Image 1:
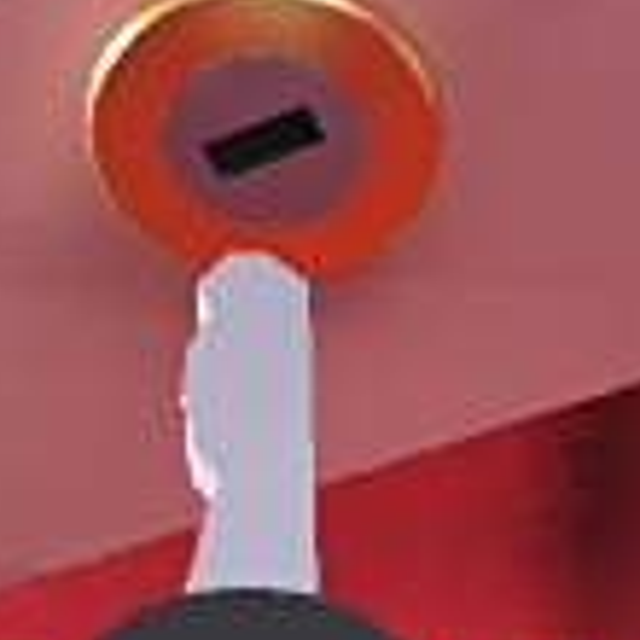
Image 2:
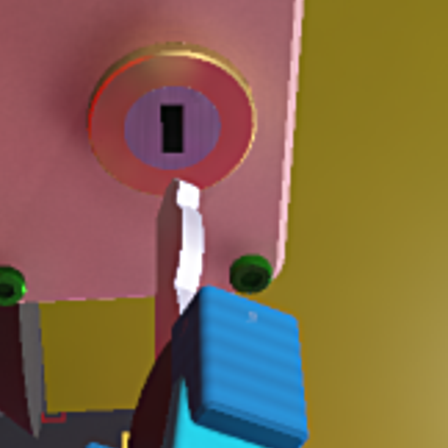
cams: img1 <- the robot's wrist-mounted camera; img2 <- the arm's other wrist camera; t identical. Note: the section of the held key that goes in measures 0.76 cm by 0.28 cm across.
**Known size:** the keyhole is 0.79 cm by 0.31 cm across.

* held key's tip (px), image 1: [246, 269]
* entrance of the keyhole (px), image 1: [263, 142]
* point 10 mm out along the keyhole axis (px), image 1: [251, 234]
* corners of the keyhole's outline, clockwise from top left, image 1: [199, 145], [306, 103], [327, 140], [221, 181]
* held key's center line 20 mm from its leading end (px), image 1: [246, 493]
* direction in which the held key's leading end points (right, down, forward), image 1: [0.00, -0.75, 0.66]
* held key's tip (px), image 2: [179, 187]
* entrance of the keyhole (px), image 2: [172, 128]
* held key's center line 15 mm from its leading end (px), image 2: [179, 265]
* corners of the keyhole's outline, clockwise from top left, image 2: [160, 104], [183, 103], [183, 152], [161, 153]
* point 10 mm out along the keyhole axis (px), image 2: [177, 170]
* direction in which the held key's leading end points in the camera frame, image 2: [0.00, -0.75, 0.66]
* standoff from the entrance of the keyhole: 13.7 mm
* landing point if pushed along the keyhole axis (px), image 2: [172, 129]
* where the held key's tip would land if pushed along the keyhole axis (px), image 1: [263, 142]

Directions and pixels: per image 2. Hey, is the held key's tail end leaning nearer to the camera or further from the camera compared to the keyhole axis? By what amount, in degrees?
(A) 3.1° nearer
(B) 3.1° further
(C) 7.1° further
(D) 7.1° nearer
B

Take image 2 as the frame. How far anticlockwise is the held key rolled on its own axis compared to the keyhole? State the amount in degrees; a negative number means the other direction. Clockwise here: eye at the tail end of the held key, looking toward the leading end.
-27.3

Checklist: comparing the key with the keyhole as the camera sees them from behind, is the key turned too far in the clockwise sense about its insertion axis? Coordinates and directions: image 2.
Yes

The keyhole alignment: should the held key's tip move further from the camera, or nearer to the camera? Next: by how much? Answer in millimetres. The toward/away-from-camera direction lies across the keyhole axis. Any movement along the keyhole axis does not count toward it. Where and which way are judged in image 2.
0.0 mm

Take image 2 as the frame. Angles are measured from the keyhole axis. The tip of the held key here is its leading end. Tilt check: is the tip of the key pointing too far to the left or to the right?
right

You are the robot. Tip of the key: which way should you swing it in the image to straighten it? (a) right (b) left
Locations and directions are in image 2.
b
